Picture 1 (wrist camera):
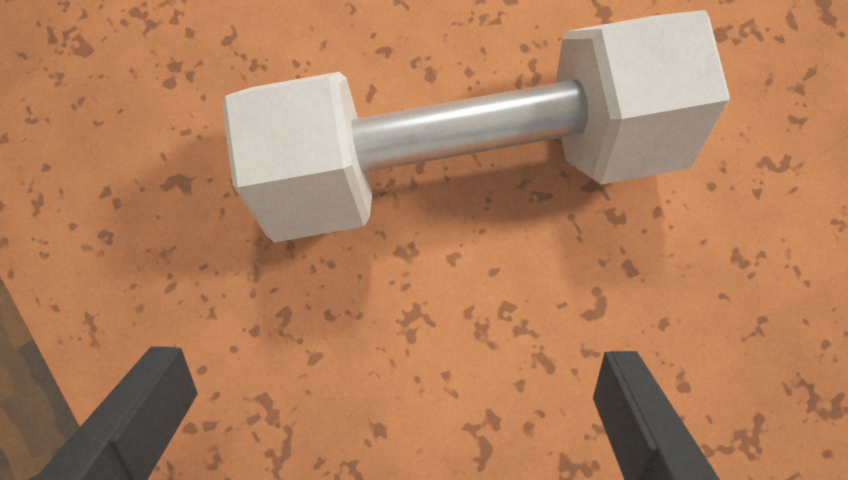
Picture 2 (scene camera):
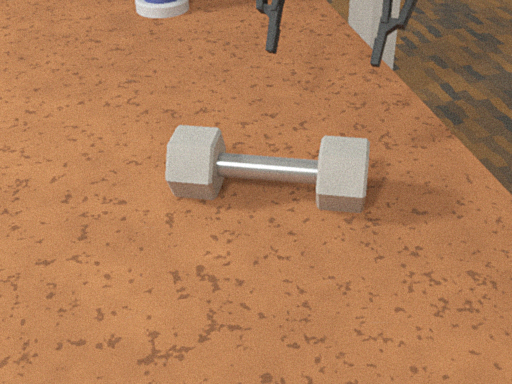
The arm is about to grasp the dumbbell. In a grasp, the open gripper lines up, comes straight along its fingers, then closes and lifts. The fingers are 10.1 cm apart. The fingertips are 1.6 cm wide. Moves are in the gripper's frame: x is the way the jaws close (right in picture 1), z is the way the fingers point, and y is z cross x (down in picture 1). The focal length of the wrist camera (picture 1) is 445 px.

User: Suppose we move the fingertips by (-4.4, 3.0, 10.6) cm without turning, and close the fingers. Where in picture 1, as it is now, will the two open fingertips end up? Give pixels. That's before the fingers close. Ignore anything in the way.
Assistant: (221, 254) and (426, 255)

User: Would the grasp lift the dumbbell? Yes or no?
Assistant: No

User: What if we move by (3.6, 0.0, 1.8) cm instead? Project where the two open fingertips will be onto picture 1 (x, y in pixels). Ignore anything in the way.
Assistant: (347, 325) and (708, 328)

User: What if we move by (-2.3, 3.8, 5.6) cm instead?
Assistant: (226, 335) and (476, 337)

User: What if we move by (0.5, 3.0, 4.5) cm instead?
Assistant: (284, 339) and (558, 342)

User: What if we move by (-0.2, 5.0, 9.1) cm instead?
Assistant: (303, 305) and (513, 306)
